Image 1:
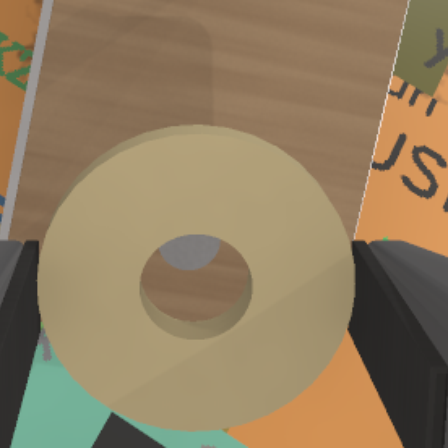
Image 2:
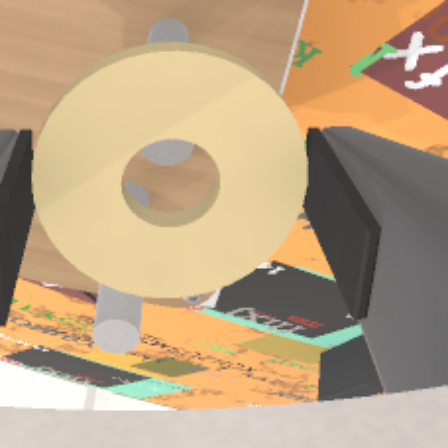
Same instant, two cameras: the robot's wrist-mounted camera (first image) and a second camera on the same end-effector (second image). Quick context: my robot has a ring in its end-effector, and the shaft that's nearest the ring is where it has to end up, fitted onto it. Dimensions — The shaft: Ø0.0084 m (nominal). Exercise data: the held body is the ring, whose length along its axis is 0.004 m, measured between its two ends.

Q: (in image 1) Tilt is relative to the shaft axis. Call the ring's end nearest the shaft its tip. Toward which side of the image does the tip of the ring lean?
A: Right

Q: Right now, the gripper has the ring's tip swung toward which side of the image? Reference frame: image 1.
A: Right

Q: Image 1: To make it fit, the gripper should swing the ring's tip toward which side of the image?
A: Left

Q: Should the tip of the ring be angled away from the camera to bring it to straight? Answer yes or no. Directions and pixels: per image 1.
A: yes

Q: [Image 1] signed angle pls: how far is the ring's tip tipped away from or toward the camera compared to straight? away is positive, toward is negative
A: -3°
